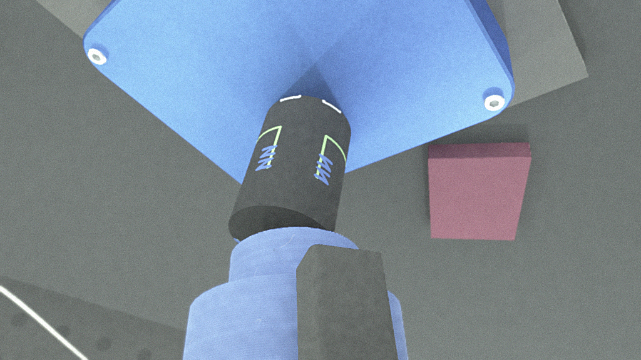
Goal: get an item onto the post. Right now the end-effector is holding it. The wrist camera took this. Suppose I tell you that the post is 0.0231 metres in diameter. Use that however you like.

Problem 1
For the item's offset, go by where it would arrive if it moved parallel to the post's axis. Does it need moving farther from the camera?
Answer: No.

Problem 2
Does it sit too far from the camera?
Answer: Yes.

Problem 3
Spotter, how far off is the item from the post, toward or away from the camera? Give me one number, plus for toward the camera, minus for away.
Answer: -1 mm

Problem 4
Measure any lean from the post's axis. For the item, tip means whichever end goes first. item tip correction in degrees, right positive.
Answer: 11.8

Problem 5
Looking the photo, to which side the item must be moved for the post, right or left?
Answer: Left

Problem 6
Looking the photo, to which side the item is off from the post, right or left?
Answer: Right

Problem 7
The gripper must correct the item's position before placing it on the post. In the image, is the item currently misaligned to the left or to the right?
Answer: To the right
